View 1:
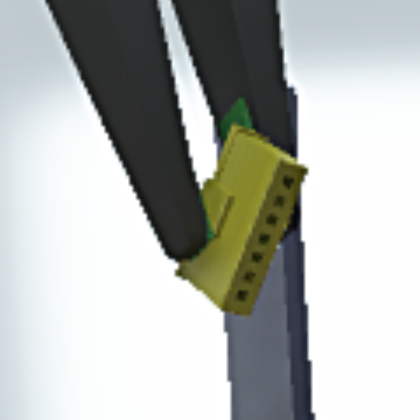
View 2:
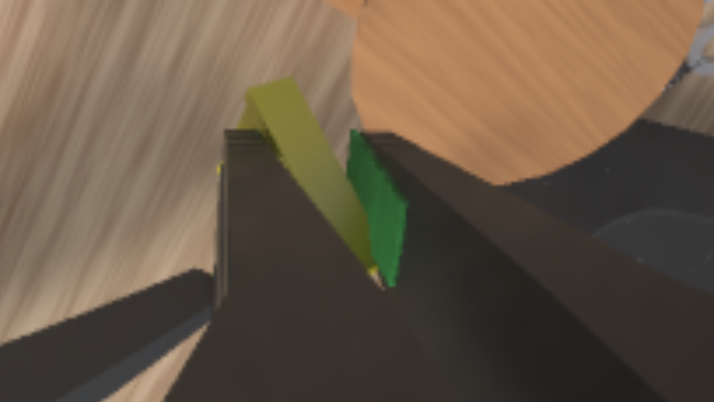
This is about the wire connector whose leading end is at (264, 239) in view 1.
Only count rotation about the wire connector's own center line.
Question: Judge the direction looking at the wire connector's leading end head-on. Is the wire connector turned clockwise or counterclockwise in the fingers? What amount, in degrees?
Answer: clockwise, 22°

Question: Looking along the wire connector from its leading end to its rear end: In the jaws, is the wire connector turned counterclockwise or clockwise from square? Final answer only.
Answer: clockwise
